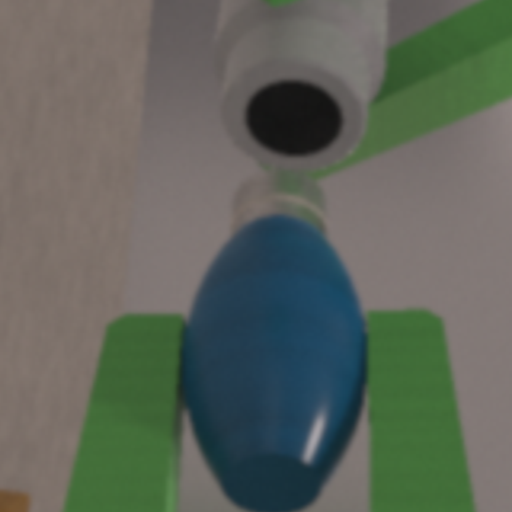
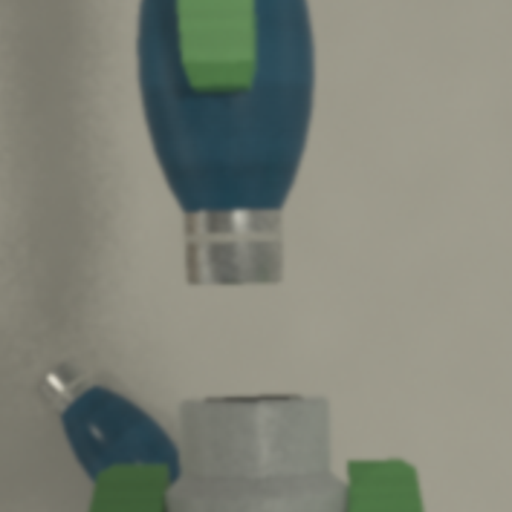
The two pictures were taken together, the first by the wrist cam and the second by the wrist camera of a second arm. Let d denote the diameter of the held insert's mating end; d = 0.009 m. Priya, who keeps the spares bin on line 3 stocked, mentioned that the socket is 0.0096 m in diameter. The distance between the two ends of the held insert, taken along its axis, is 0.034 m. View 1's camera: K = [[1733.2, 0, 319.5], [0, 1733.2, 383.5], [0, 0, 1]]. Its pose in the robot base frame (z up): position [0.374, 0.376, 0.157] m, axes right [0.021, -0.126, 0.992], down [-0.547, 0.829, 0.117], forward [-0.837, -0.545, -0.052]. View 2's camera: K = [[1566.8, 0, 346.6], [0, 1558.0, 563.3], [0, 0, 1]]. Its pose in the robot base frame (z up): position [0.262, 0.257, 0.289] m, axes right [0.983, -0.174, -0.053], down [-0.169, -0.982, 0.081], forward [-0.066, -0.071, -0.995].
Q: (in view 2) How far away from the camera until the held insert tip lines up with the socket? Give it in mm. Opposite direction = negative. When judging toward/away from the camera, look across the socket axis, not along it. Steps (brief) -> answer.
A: View 2: tip at (235, 283), socket at (253, 398)
View 1: tip at (280, 203), socket at (293, 119)
Let g be the gap along the axis, d the offset away from view 2's camera, and s the offset to the right in view 2
s ≈ -1.3 mm
In view 2 it looks 10.7 mm out along the axis: 1.0 g + 0.04 d = 10.7
In view 1 it looks -0.5 mm across the axis (right is positive): -0.99 d - 0.16 s = -0.5
Solving: g = 10.7 mm, d = 0.7 mm
So: -0.7
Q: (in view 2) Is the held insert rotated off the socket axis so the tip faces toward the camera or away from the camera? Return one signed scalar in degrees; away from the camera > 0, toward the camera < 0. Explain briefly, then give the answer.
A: If it were straight, the held insert would be seen about 92° from end-on
It's seen about 89° from end-on
Its rear end leans 92 - 89 = 3° toward the camera, so its tip points away from the camera
So: 3
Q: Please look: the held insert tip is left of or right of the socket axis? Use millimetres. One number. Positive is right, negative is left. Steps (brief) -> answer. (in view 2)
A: Tip at (235, 283), socket at (253, 398)
Gap along the axis ≈ 10.7 mm
Pushed straight in, it lands at (239, 398)
Its miss has a component of 14.1 px left
Scale that way ≈ 10.72 px/mm
Offset = 14.1 / 10.72 = 1.3 mm
So: -1.3
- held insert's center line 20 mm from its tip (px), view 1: (275, 360)
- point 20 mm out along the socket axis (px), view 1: (279, 262)
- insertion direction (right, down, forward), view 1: [0.05, -0.74, 0.67]
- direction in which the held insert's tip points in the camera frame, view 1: [0.01, -0.74, 0.67]
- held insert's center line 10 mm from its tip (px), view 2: (230, 172)
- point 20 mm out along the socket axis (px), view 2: (245, 179)
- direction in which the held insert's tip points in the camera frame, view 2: [0.03, 0.98, 0.20]
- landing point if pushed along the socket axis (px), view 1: (287, 129)
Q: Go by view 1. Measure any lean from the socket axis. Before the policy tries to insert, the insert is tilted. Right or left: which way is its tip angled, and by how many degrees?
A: Left, 3 degrees
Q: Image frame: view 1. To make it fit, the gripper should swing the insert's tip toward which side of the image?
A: Right
